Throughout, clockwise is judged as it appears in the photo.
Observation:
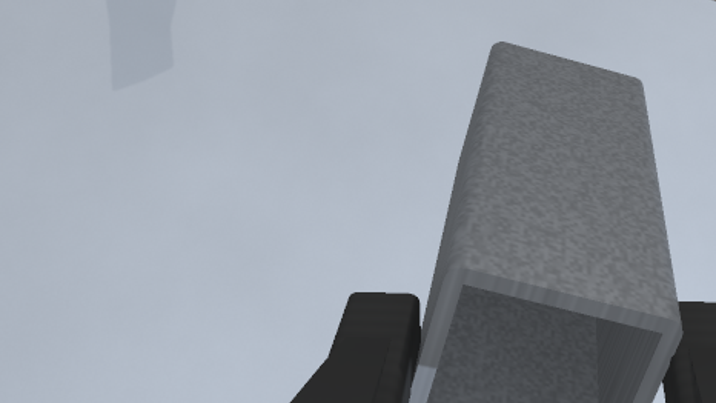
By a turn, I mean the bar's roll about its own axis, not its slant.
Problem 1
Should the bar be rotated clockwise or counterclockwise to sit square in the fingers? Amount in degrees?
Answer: Counterclockwise, 15°
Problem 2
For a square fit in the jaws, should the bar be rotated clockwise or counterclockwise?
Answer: Counterclockwise
